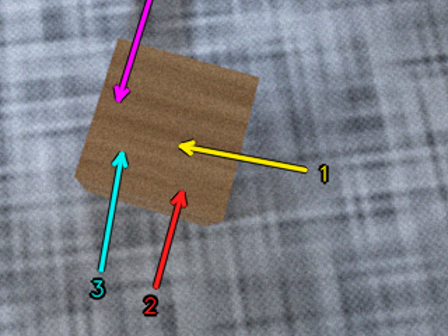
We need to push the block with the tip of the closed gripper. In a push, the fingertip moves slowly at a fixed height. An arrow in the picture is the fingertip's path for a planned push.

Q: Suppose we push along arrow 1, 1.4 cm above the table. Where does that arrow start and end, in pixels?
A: From (305, 170) to (181, 146)

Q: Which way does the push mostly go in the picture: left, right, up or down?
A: left

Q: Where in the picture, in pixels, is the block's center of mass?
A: (165, 139)

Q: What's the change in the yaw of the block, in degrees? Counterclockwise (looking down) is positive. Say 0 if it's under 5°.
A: 0
